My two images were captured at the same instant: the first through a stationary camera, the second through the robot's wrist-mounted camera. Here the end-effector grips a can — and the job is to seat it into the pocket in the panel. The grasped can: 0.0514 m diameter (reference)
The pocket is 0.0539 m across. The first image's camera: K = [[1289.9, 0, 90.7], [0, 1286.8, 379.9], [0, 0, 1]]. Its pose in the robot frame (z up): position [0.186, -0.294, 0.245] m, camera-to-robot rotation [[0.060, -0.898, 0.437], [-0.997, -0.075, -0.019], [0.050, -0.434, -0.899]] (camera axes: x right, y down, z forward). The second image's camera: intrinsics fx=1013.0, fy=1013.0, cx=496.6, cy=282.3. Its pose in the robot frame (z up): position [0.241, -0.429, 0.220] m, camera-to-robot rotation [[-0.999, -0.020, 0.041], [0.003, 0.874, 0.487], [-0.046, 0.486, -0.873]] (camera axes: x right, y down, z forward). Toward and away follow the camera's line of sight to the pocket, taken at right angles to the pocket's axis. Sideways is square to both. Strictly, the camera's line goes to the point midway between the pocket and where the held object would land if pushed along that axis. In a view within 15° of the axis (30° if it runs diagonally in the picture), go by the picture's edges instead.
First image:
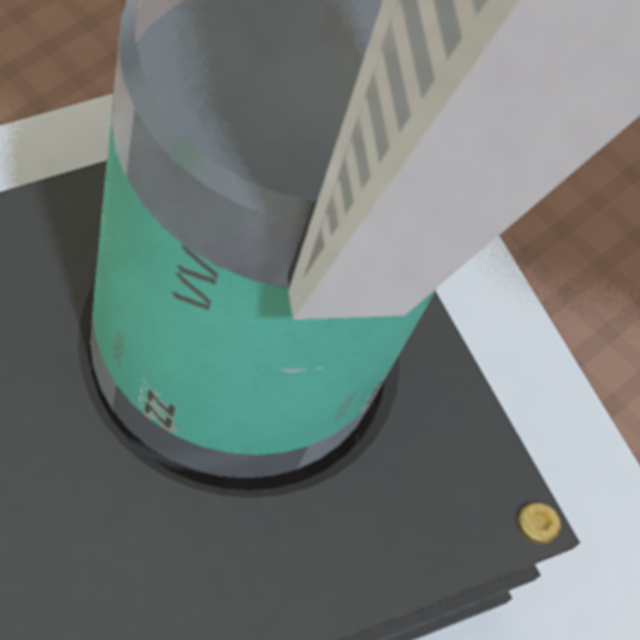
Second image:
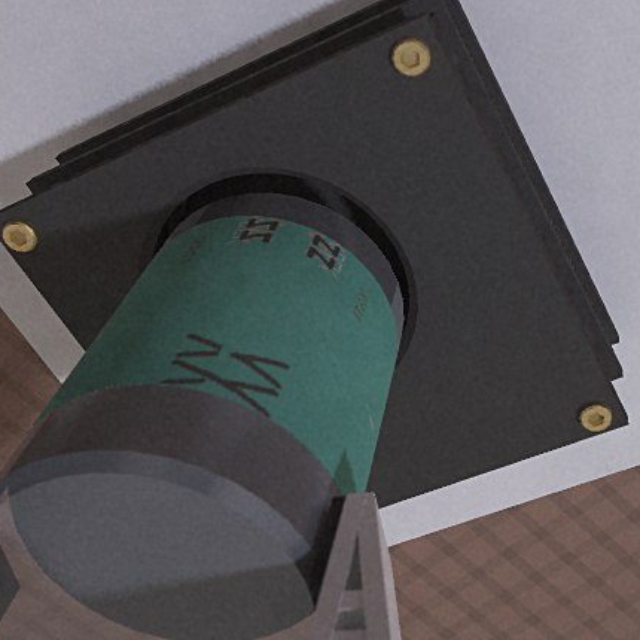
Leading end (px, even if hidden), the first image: (233, 347)
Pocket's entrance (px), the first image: (239, 346)
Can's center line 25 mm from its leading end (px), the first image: (255, 277)
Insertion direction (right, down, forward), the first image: [-0.05, 0.43, 0.90]
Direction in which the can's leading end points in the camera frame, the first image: [-0.04, 0.43, 0.90]
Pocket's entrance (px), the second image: (278, 297)
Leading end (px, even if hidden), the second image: (281, 302)
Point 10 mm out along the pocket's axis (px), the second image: (266, 322)
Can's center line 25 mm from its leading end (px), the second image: (250, 370)
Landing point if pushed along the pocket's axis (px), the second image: (281, 301)
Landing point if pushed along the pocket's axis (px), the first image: (233, 348)
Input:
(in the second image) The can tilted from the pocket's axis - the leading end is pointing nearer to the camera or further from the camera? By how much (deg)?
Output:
0°
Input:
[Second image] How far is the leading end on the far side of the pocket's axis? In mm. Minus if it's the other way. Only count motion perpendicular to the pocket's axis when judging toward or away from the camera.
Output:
+0.7
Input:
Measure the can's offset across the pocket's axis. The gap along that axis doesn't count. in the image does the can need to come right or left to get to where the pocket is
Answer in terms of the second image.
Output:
left
